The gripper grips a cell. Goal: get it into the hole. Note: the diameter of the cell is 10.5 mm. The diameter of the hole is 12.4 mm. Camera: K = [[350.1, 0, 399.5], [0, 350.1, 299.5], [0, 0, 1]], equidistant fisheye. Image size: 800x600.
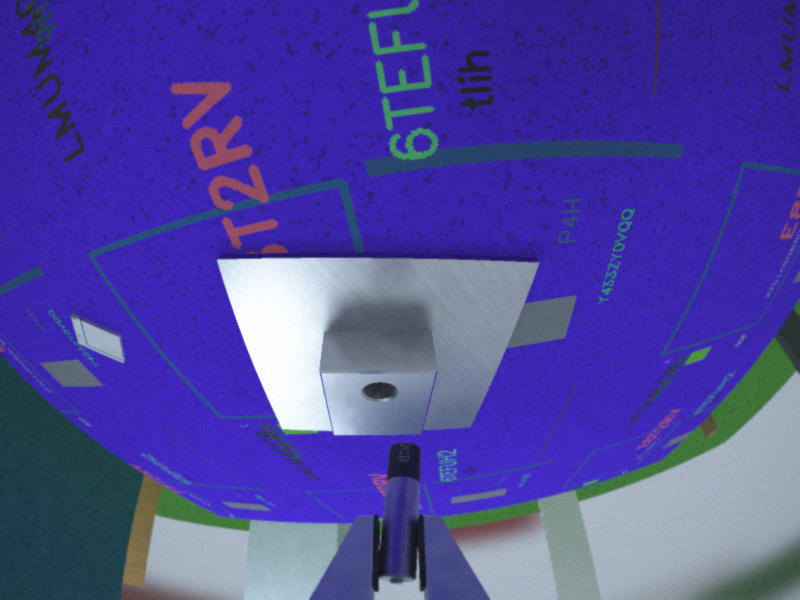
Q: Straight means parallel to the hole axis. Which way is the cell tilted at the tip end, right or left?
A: Right
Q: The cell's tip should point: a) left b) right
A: a
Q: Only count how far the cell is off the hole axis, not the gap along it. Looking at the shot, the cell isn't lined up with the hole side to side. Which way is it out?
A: Right
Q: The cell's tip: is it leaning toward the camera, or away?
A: away
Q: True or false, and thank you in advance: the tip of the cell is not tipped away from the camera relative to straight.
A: False
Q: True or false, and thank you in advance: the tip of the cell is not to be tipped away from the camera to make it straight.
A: True
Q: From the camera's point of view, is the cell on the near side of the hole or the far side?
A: The near side.
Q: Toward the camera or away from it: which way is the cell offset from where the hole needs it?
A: Toward
